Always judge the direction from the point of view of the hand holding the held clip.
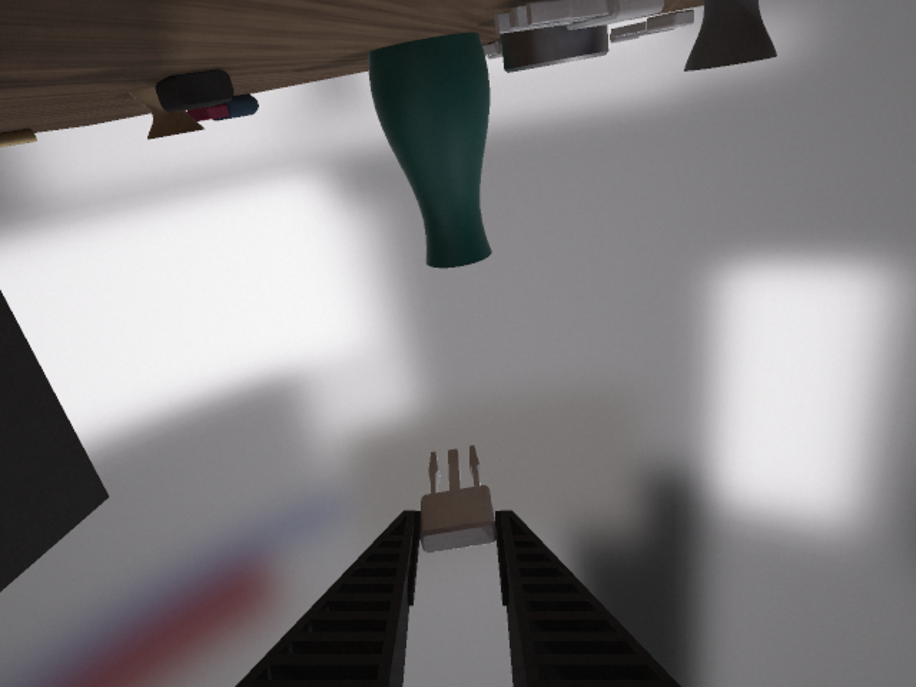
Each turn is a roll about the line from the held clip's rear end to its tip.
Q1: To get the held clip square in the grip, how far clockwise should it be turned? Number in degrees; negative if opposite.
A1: 10
